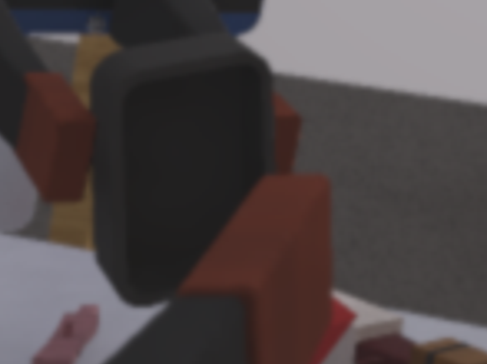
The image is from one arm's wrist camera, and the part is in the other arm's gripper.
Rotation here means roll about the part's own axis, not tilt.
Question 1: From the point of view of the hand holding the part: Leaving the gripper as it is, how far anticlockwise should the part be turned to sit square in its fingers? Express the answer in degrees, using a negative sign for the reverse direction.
11

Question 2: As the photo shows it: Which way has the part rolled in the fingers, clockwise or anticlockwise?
Anticlockwise

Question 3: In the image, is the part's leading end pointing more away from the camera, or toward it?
Toward

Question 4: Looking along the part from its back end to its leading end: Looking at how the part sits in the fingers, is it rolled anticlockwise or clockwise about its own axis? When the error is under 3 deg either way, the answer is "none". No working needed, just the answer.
Clockwise
